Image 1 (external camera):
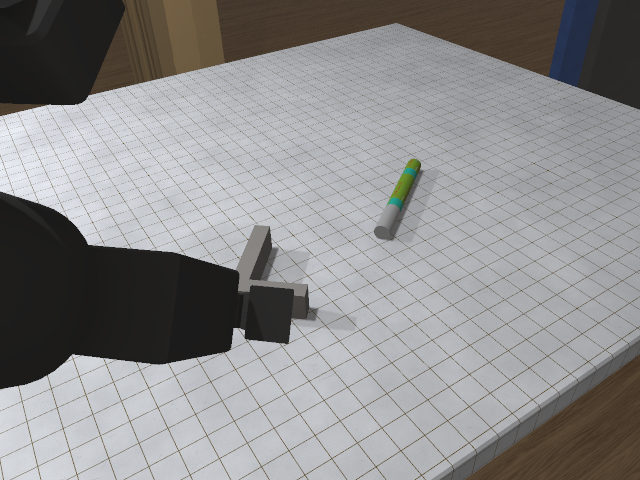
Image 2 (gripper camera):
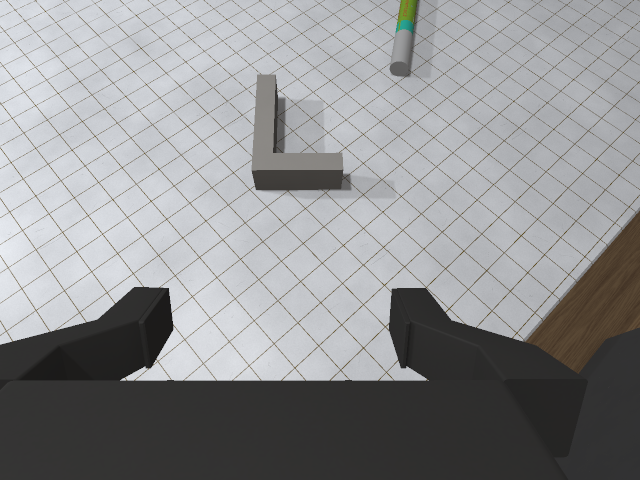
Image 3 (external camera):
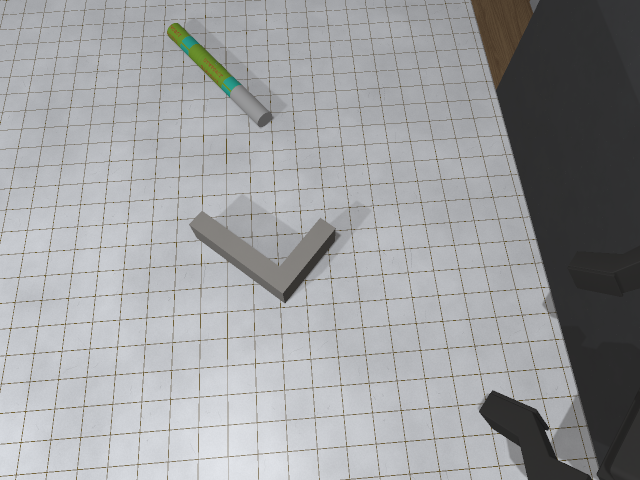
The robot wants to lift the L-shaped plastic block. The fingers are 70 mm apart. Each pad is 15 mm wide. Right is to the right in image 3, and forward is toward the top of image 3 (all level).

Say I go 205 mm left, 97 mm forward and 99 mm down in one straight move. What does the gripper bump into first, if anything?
Nothing
